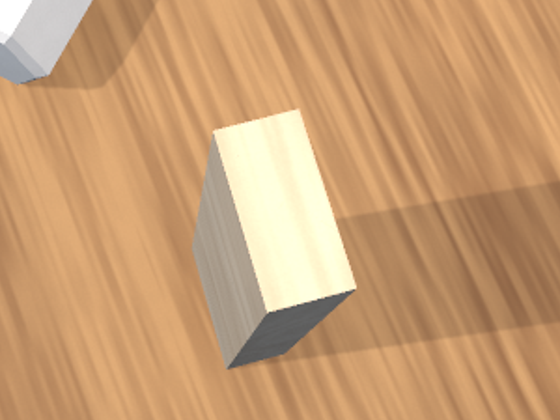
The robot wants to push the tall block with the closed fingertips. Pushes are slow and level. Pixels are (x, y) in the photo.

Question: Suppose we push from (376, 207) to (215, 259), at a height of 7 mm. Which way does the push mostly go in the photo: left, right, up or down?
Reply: left

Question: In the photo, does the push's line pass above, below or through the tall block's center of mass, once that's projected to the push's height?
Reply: Above it

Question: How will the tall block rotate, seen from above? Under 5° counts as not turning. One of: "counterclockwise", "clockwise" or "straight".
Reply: counterclockwise
